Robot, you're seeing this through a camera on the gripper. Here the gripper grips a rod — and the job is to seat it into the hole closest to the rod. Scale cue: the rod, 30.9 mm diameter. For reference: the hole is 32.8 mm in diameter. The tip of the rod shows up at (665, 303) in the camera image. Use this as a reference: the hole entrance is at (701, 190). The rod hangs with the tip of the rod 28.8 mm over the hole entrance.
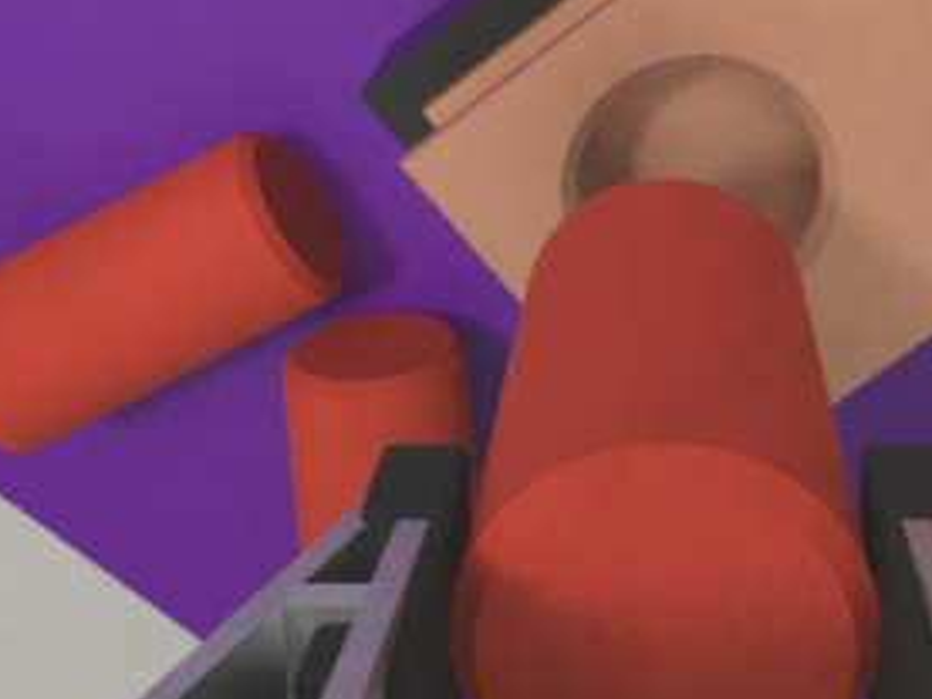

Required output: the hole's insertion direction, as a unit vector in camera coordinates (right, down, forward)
[-0.04, -0.25, 0.97]
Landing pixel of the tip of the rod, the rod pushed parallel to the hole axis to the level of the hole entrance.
(656, 213)
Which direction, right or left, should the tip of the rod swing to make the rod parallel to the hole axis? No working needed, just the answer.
Left
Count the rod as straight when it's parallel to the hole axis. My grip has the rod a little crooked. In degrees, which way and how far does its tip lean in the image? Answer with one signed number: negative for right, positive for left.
-2°
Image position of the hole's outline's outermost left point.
(577, 207)
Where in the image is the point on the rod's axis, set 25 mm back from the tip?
(665, 410)
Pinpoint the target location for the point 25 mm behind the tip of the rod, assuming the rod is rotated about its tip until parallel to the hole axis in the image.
(675, 411)
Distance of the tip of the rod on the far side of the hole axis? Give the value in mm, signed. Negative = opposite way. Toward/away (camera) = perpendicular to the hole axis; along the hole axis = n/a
+2
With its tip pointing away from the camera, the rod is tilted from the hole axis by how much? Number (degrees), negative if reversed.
0
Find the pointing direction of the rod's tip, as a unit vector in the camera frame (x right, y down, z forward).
[0.00, -0.24, 0.97]
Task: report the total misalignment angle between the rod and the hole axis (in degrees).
2
